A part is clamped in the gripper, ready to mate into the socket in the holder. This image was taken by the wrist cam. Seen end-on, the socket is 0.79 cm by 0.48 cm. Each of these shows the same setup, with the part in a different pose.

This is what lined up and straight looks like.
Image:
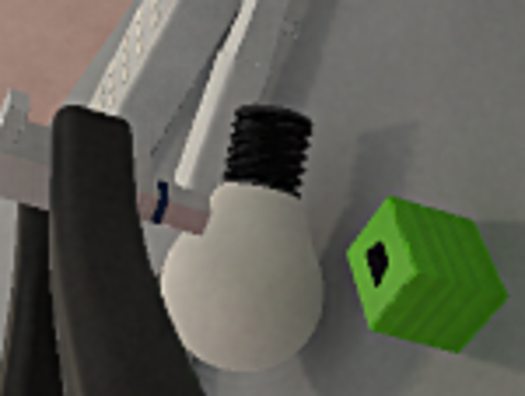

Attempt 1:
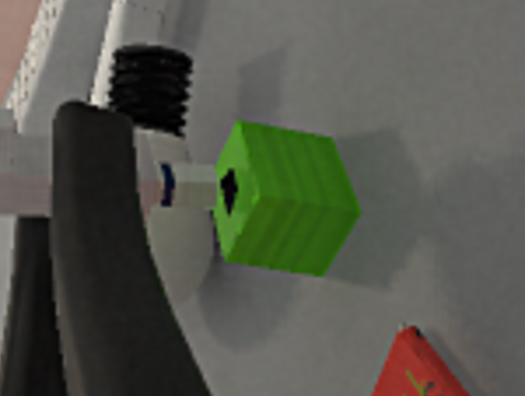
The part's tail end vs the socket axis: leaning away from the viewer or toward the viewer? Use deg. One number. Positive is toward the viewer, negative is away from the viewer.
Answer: -1
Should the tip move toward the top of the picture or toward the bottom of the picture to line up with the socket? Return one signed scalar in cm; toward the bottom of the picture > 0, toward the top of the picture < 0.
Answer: 0.04
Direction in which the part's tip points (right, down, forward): [0.98, 0.06, 0.19]

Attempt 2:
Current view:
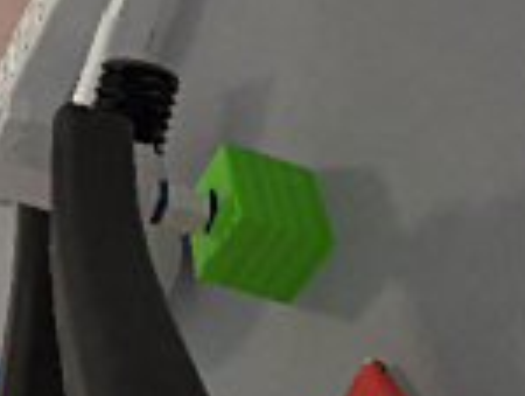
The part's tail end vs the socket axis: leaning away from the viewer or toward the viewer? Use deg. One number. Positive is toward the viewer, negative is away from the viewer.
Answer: -2
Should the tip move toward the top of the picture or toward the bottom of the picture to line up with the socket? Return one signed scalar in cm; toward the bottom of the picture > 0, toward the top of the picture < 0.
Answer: -0.07
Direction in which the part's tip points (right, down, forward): [0.94, 0.28, 0.21]

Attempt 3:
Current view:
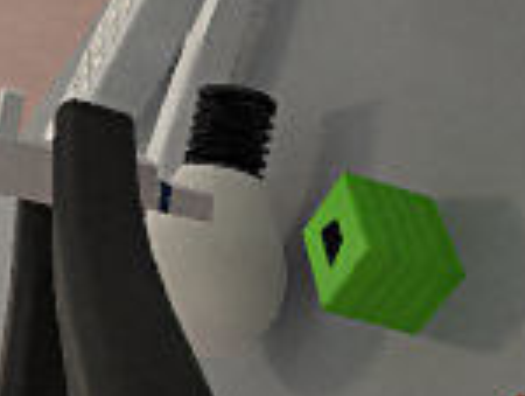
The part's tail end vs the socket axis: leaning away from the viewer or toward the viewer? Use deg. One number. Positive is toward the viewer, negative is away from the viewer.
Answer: 0
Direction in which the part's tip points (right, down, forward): [0.95, 0.22, 0.21]

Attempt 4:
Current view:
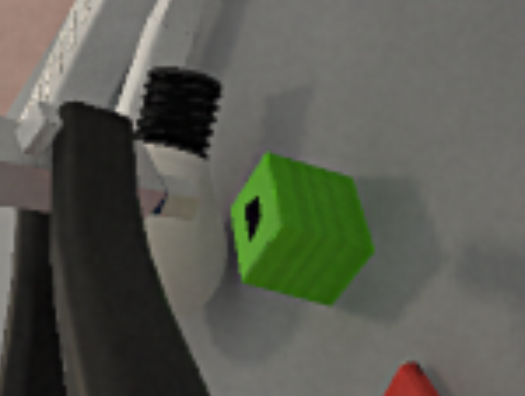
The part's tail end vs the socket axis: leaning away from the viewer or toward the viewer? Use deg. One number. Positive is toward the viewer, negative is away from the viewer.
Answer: 21
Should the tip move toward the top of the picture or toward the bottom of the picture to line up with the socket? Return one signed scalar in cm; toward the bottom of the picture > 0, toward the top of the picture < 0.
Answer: 0.01
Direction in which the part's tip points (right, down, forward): [0.82, 0.19, 0.54]

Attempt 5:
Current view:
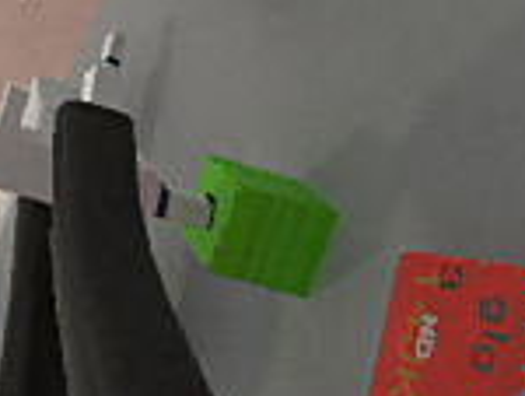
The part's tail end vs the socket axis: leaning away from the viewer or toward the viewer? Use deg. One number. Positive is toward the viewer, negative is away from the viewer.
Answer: 0
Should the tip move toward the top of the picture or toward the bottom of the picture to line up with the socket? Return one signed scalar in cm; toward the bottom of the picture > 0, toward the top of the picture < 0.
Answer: -0.04
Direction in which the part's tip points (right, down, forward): [0.94, 0.28, 0.21]

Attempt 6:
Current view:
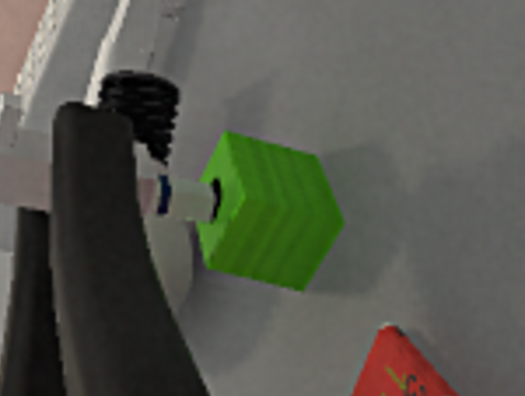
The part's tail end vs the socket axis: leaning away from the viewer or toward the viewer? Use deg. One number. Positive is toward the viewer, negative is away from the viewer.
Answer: -1
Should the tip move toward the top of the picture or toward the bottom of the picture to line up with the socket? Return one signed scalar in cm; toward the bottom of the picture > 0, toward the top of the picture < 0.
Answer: -0.08
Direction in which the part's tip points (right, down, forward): [0.96, 0.19, 0.20]

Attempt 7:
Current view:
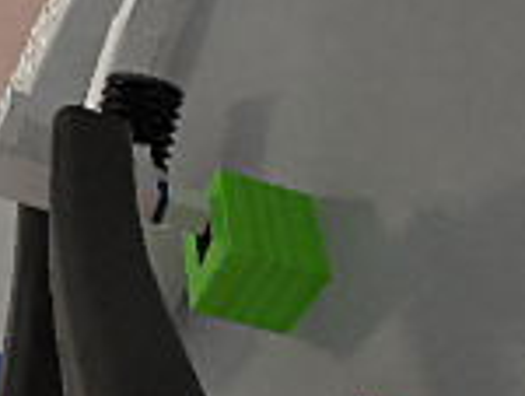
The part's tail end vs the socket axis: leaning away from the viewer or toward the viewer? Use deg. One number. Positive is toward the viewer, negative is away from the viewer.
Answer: 0
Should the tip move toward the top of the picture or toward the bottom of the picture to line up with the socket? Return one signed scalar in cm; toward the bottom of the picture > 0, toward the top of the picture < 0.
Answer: 0.38
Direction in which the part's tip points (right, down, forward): [0.94, 0.28, 0.21]
